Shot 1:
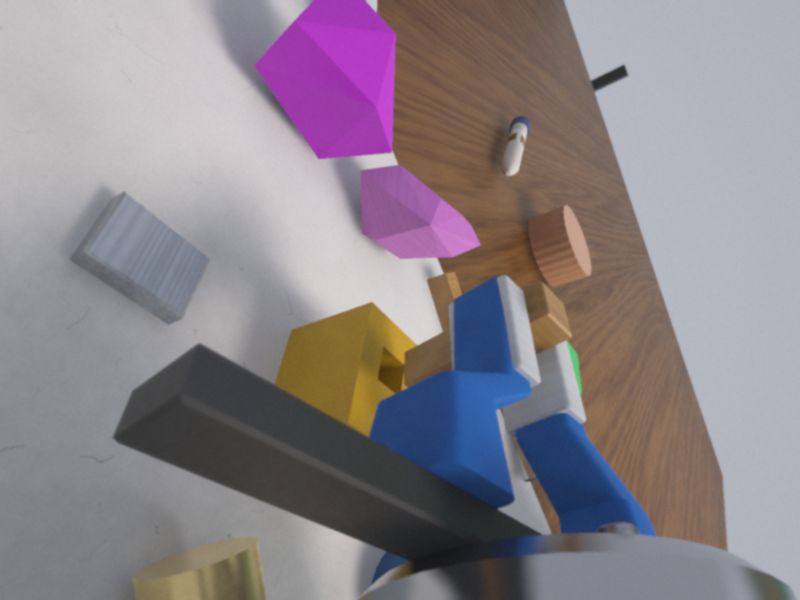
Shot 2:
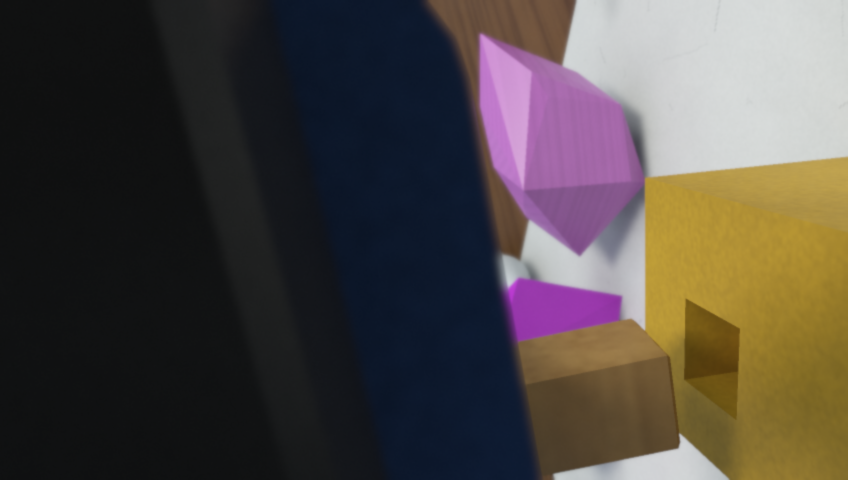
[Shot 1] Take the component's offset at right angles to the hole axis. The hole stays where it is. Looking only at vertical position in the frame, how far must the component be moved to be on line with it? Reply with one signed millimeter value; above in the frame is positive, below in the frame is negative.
+3 mm

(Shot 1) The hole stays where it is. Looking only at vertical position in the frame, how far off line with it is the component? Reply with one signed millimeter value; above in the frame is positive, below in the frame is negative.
-3 mm

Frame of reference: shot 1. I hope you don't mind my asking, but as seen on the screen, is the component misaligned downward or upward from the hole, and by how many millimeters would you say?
Downward, 3 mm

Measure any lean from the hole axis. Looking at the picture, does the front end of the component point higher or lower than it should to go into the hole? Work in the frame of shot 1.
lower

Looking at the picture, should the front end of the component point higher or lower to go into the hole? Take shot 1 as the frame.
higher

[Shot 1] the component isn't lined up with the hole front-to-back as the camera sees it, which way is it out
forward, toward the camera

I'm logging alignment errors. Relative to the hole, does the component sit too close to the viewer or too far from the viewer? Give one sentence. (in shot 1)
It sits too close to the viewer.
